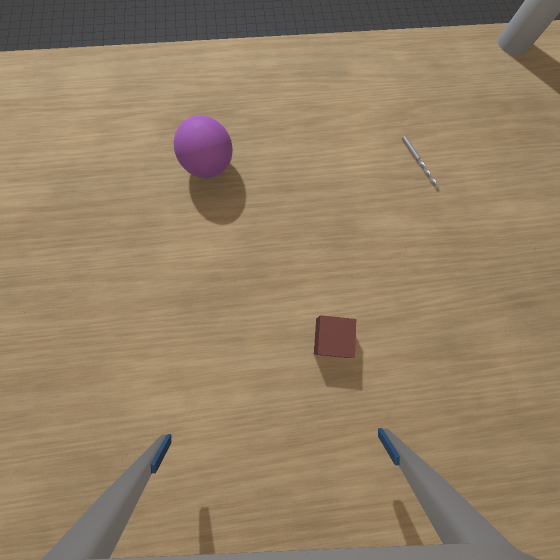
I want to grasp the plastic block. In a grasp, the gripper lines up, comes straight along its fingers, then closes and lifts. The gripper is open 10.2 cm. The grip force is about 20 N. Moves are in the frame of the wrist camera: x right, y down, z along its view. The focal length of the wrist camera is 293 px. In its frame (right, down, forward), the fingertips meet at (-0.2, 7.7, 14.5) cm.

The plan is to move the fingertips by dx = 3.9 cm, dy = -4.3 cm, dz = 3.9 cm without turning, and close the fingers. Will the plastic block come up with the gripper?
Yes

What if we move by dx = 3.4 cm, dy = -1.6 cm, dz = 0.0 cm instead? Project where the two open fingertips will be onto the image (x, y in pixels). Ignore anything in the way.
(241, 404) and (445, 399)

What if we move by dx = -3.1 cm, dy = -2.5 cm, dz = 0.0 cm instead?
(109, 387) and (316, 382)
